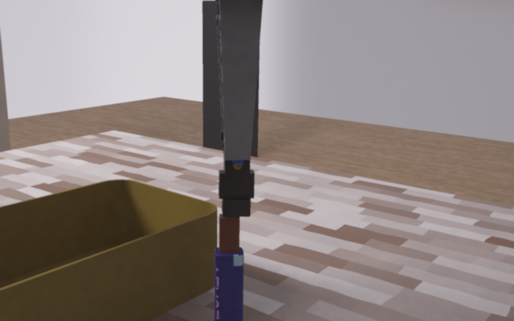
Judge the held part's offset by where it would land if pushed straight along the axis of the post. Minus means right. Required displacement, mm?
4.5 mm
